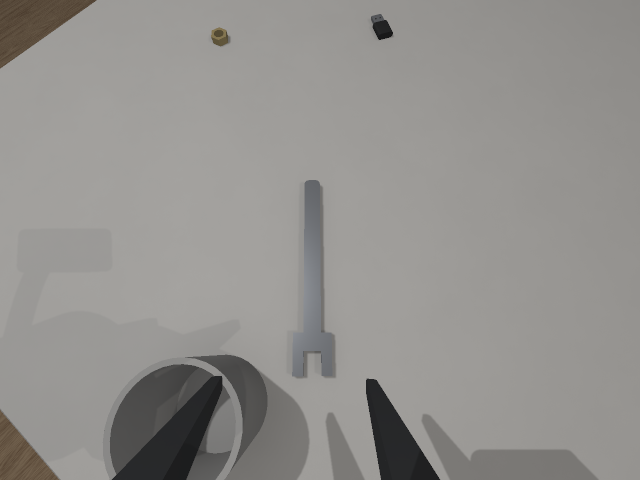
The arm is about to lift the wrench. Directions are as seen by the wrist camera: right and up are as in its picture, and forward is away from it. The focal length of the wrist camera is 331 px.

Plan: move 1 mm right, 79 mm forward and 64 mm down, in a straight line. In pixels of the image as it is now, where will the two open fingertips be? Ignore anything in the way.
(258, 428) and (350, 430)

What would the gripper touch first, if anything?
The mug
